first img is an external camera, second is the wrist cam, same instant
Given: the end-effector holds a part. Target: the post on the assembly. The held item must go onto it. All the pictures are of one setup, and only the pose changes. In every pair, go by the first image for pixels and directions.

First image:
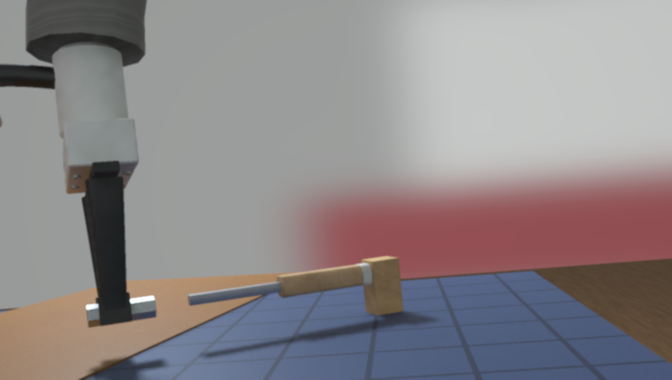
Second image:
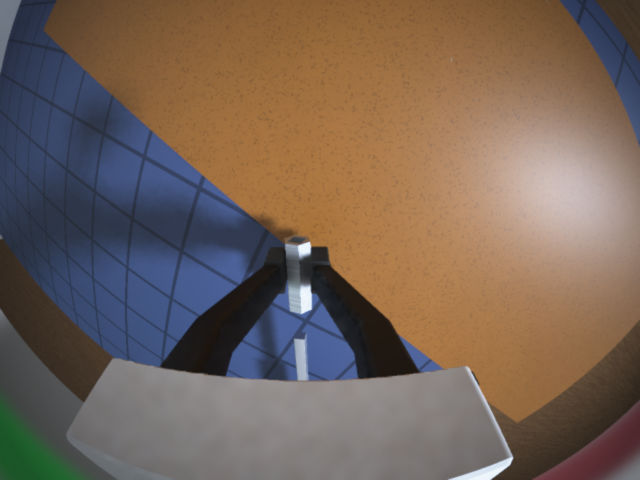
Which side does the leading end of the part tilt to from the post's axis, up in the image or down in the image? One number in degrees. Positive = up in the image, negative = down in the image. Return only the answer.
0

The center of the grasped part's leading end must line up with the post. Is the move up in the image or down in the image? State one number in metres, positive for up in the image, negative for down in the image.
0.0007

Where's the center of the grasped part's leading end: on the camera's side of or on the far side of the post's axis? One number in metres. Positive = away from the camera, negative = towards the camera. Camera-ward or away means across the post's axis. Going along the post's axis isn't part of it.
0.0009
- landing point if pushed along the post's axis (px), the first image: (188, 301)

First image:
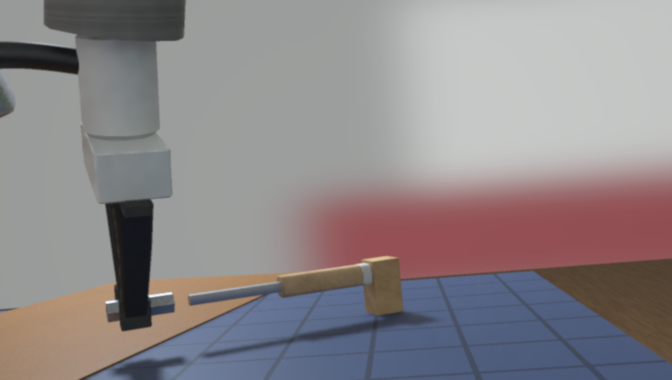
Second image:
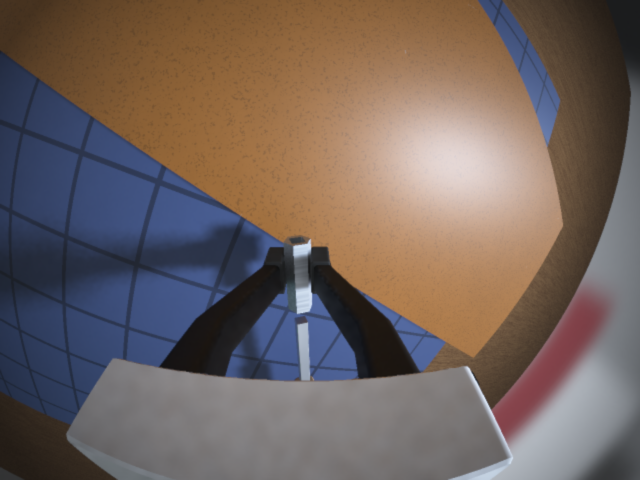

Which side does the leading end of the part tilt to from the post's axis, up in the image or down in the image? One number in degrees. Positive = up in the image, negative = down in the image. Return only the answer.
0

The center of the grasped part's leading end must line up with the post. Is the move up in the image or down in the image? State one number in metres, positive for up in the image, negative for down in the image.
-0.0002

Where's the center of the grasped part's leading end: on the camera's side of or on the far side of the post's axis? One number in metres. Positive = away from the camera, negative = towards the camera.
-0.0001
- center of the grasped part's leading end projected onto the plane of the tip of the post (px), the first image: (188, 300)

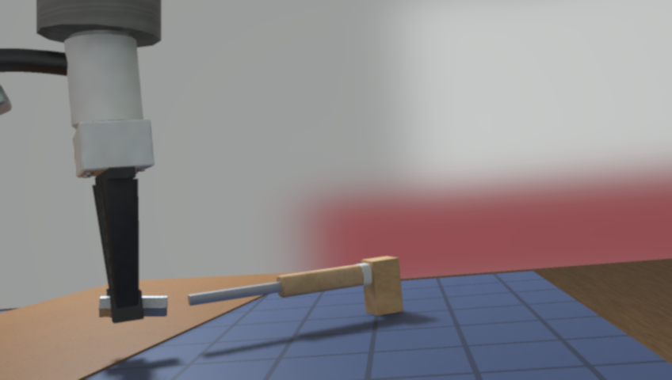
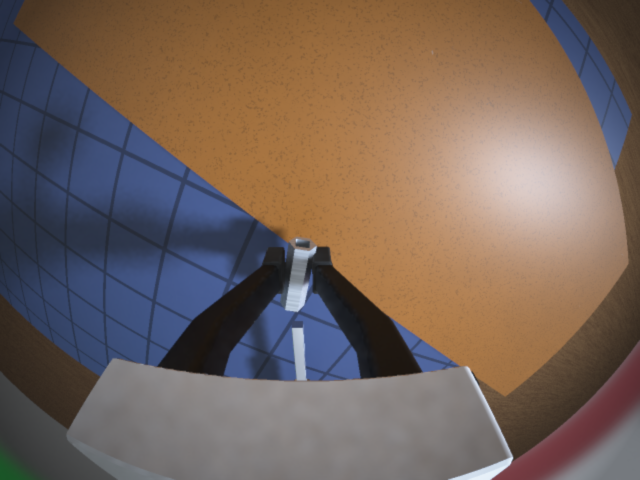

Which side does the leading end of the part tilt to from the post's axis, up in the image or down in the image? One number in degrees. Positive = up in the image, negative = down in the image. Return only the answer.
-8

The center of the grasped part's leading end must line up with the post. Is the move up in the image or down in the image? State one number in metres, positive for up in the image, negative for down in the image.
0.0016

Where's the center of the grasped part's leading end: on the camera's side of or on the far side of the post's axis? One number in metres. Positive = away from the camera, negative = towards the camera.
-0.0021
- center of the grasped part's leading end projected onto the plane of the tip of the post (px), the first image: (189, 302)

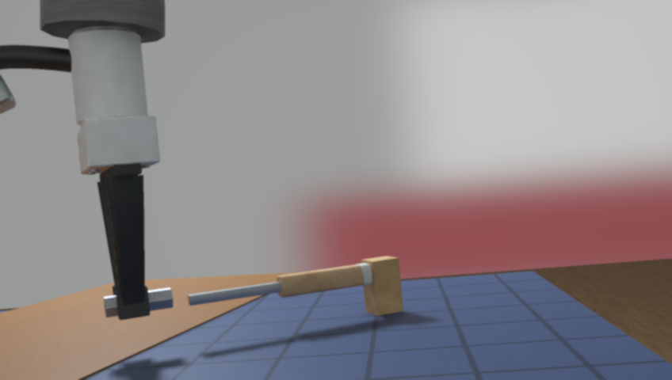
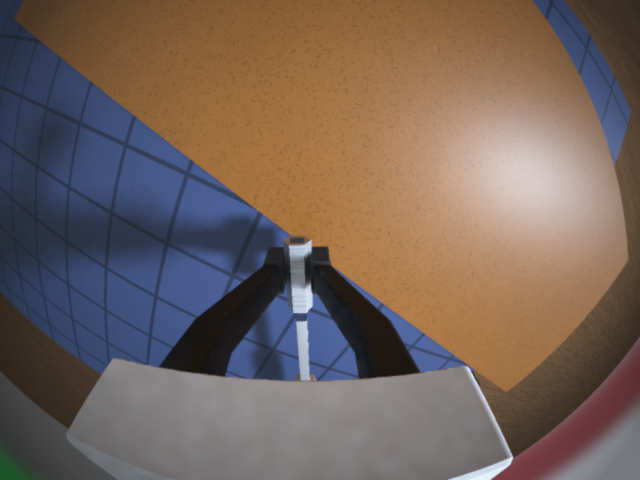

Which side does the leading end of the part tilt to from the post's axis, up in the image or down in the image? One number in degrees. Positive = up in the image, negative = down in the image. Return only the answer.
0

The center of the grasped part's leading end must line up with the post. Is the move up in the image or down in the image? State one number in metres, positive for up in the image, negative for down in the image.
-0.0032

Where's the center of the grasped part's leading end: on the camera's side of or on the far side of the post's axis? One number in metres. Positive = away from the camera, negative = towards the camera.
-0.0006
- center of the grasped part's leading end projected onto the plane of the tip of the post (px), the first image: (188, 295)

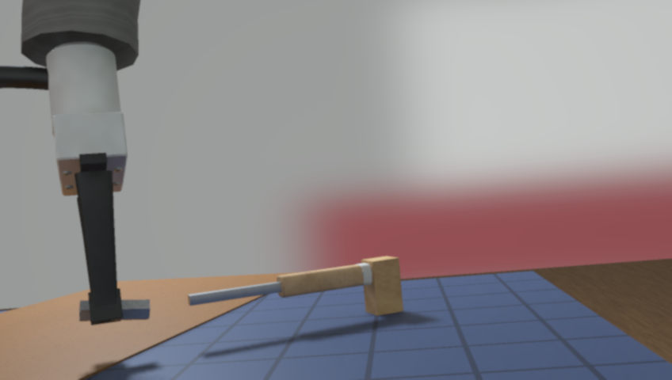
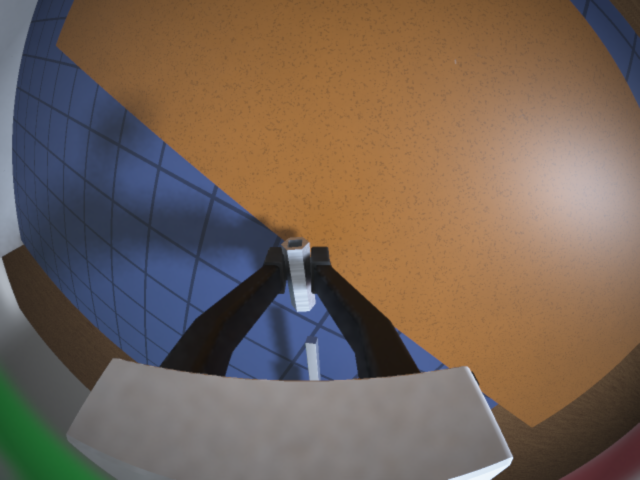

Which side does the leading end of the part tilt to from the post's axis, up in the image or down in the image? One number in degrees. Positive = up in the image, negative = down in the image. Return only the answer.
-7

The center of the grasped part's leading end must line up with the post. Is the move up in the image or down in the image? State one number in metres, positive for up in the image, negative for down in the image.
0.0020

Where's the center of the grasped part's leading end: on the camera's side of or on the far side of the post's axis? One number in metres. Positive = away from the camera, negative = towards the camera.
-0.0030
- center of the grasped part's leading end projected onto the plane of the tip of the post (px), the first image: (190, 303)
